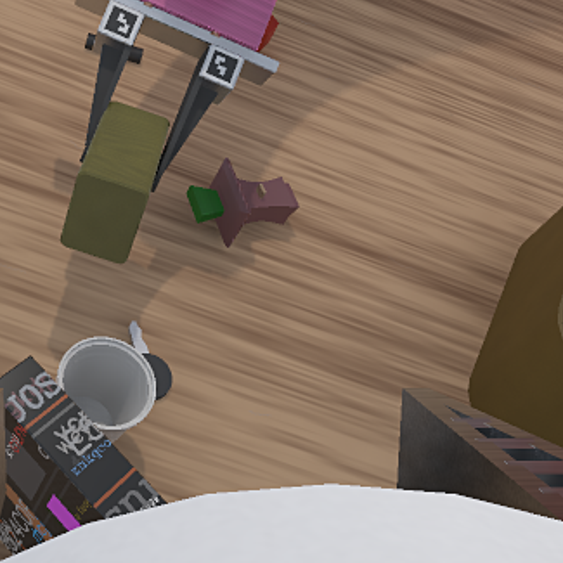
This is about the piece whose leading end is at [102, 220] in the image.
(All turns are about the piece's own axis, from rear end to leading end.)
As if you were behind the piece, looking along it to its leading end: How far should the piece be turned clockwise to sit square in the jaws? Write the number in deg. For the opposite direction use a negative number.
-6
